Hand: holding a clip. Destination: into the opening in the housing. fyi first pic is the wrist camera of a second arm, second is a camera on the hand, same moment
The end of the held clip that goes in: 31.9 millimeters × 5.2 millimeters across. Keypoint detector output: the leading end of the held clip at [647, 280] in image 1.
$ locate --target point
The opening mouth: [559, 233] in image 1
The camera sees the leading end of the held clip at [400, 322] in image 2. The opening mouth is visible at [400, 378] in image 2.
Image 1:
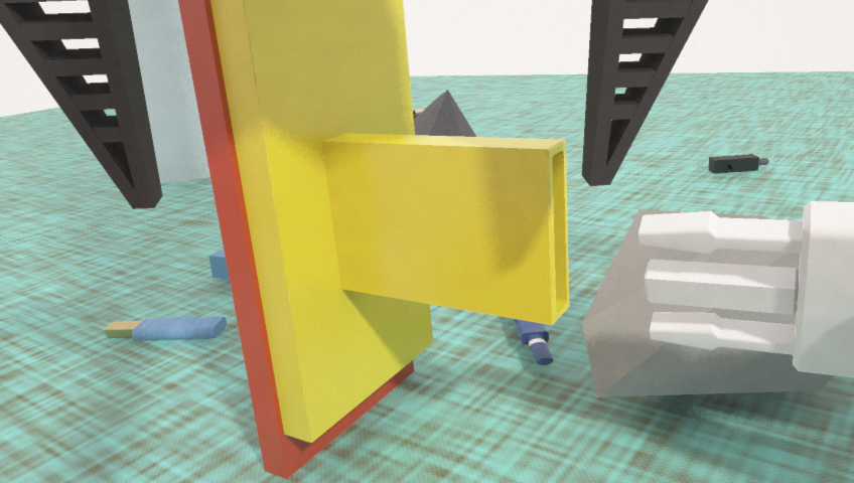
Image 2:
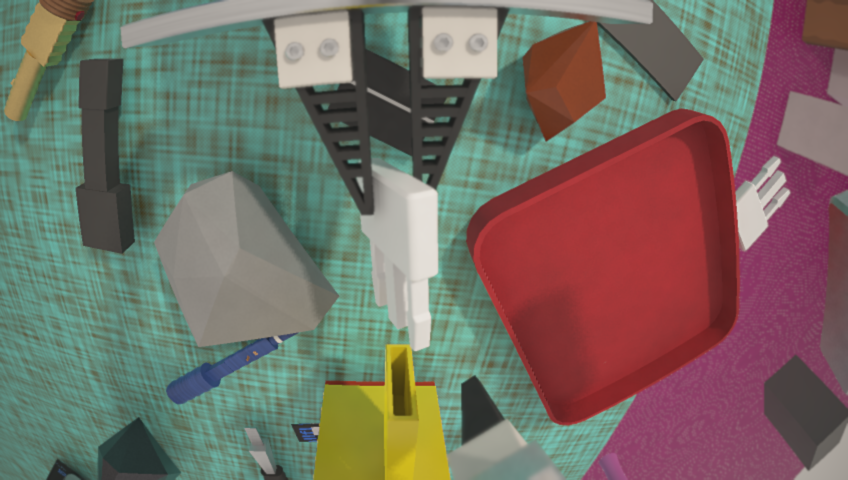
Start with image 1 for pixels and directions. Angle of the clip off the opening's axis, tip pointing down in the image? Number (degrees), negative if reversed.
3
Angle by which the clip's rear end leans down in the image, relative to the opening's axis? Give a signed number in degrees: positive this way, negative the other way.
-3
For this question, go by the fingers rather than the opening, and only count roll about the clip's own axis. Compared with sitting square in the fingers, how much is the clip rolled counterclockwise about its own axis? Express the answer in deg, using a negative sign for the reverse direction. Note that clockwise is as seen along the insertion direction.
24
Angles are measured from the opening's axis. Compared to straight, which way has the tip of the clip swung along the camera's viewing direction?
Toward the camera
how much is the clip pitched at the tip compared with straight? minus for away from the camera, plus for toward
+5°
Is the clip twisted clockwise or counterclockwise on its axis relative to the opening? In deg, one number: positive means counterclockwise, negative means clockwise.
24
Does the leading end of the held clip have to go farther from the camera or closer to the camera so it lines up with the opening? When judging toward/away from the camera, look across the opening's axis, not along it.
Closer
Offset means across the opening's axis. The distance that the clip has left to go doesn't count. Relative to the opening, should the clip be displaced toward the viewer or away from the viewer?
Toward the viewer
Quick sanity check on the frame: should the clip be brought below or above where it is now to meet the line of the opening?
Above
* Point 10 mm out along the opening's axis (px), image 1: [609, 238]
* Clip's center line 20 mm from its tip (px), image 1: [764, 289]
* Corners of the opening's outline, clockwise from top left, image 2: [390, 346], [406, 346], [412, 416], [393, 416]
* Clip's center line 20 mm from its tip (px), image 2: [397, 267]
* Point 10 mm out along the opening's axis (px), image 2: [401, 355]
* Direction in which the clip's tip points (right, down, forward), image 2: [0.02, 0.89, 0.45]
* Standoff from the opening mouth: 17 mm
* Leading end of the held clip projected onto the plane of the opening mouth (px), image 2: [398, 362]
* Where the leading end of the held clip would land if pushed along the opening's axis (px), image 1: [561, 269]
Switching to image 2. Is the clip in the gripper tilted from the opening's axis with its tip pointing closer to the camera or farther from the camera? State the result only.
Farther
